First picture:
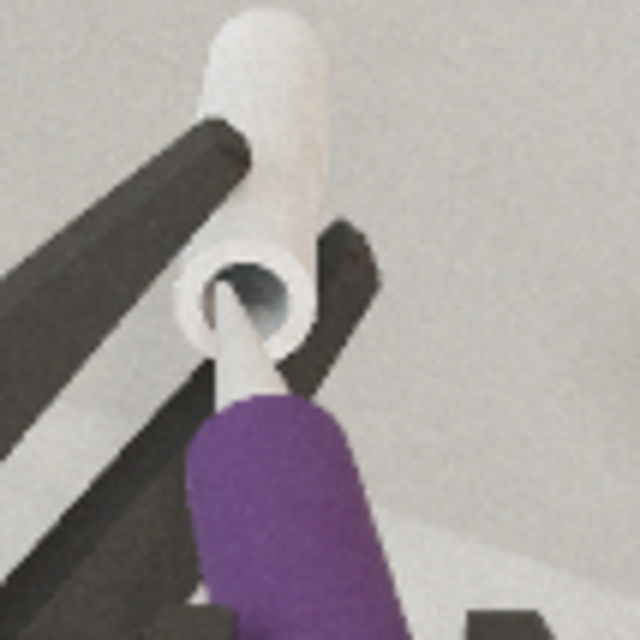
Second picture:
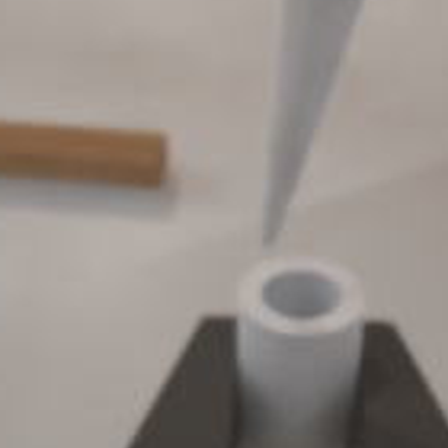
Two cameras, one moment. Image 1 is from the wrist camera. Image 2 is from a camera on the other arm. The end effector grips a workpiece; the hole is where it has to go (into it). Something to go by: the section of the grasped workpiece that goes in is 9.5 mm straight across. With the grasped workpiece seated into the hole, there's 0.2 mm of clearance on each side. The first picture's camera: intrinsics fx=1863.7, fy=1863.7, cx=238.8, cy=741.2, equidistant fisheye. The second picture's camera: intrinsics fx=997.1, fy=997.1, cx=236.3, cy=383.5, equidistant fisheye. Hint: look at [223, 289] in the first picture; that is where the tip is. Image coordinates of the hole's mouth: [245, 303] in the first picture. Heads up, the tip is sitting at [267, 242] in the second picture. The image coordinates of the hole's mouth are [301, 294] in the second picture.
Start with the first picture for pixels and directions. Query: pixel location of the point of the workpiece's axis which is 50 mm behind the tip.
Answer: [289, 549]
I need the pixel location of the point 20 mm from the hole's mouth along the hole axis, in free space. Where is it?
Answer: [238, 379]
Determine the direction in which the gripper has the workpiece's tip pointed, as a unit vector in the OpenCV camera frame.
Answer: [-0.12, -0.64, 0.76]
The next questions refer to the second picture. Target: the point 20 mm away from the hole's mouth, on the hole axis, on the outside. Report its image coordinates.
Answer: [308, 150]
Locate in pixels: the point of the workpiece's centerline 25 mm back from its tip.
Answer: [310, 50]
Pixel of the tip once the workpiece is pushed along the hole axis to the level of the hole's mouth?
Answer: [266, 284]
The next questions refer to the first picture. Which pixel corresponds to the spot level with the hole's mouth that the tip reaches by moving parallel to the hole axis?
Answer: [225, 268]
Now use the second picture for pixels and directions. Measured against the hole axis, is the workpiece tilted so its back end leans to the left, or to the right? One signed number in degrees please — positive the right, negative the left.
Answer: 10
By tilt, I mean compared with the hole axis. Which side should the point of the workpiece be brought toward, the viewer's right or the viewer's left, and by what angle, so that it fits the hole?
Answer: The viewer's right, 10°
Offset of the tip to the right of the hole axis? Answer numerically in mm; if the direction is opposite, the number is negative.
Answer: -4
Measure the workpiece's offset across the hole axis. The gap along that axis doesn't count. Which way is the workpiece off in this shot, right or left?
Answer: It's off to the left.
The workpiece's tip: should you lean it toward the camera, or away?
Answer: away
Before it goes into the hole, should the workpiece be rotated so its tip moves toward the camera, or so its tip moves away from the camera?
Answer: It should be rotated so its tip moves away from the camera.
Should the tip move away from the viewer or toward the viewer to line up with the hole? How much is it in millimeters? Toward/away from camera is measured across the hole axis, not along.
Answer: Toward, 2 mm
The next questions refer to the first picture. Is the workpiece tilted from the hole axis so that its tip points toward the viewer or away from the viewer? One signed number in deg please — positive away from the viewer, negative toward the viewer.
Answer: -3
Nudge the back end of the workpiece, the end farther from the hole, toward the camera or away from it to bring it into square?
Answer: Toward the camera
